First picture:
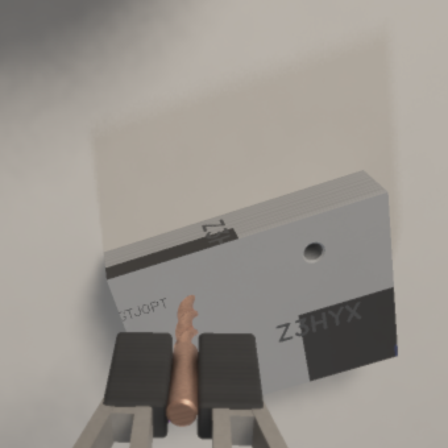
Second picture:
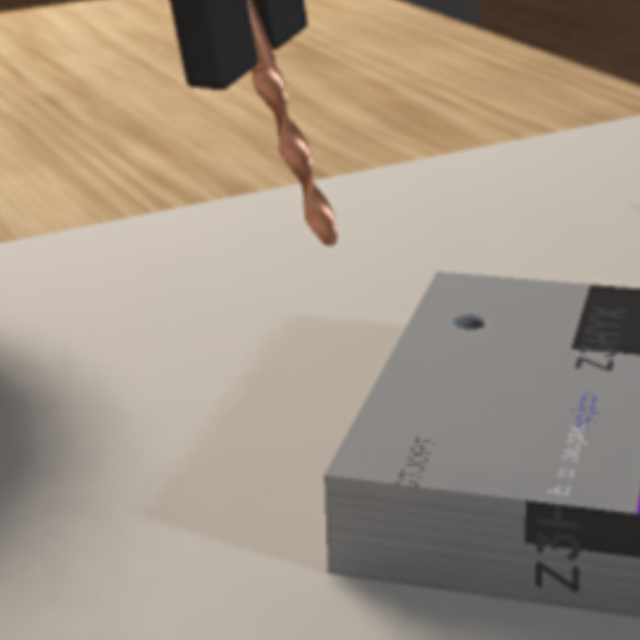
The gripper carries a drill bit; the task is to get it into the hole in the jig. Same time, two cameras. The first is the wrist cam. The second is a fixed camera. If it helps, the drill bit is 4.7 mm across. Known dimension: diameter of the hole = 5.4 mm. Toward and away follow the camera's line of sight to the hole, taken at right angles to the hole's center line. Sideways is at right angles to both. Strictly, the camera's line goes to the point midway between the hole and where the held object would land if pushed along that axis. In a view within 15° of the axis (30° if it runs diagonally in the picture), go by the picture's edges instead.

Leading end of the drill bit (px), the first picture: (188, 303)
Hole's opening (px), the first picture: (313, 252)
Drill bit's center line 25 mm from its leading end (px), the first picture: (186, 341)
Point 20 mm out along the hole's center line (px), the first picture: (339, 288)
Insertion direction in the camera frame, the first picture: [-0.10, -0.58, 0.81]
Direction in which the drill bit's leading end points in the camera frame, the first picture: [0.09, -0.37, 0.93]
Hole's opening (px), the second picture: (470, 321)
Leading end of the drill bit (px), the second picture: (329, 241)
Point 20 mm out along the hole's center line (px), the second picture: (470, 220)
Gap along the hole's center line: 29.5 mm
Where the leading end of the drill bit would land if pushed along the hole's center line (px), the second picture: (335, 410)
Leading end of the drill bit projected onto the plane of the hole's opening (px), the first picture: (170, 246)

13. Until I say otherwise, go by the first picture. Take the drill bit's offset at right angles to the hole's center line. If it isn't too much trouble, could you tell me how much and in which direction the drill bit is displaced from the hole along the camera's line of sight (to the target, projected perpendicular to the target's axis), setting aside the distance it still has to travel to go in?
23.0 mm toward the camera

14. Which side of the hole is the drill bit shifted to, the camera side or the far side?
The camera side, 23.0 mm.

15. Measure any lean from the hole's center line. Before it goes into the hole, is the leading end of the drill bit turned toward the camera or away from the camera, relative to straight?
away

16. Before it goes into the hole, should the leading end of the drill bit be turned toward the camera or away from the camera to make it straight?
toward

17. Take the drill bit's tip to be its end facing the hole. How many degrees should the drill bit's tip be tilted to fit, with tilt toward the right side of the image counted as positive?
-2.5°

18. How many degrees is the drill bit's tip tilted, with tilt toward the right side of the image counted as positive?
2.5°

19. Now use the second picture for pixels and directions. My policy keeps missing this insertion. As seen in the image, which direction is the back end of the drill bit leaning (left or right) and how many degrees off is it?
Left, 17.4 degrees

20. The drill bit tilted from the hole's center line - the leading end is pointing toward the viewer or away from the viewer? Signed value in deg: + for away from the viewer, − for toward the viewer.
2.1

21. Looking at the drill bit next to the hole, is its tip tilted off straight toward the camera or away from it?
Its tip is tilted off away from the camera.

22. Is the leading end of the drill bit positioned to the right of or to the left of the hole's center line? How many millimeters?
23.8 mm left
